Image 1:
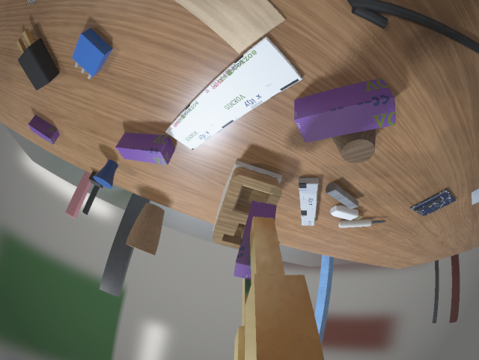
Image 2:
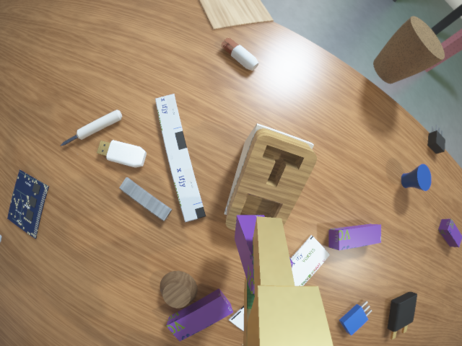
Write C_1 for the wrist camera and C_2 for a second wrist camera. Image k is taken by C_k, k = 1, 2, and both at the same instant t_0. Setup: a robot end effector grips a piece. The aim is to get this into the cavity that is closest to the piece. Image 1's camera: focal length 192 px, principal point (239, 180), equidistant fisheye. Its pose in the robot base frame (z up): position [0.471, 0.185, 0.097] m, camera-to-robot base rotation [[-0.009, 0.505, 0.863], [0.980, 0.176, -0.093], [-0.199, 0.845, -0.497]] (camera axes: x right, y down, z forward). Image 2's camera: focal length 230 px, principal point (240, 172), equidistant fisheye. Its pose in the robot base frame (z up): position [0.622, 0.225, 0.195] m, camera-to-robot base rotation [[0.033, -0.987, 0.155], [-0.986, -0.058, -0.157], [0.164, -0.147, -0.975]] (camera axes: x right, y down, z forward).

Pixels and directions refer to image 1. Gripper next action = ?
Swing the piece's back end 12.6° to the right and 7.8° toward the viewer, pivoting on its tip. Turn it 12.3° clockwise, as seen from its back end. Move the piece 7 mm to the left. Then push it straight in.
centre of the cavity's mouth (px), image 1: (252, 202)
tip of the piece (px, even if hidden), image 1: (262, 211)
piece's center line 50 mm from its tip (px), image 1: (251, 266)
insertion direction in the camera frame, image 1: [0.02, -0.43, 0.90]
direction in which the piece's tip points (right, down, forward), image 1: [0.22, -0.56, 0.80]
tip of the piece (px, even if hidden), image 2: (248, 226)
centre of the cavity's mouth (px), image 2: (258, 213)
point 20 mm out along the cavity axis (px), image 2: (260, 230)
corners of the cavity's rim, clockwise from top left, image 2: (248, 195), (280, 204), (267, 229), (237, 221)
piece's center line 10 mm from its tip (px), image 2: (252, 234)
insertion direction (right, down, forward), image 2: [0.02, -0.43, 0.90]
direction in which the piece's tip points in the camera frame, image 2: [-0.18, -0.27, 0.95]
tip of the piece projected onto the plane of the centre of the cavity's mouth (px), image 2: (248, 214)
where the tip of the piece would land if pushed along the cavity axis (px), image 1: (261, 201)
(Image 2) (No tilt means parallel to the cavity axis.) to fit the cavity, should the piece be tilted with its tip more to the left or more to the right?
right
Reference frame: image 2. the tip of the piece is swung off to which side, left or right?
left
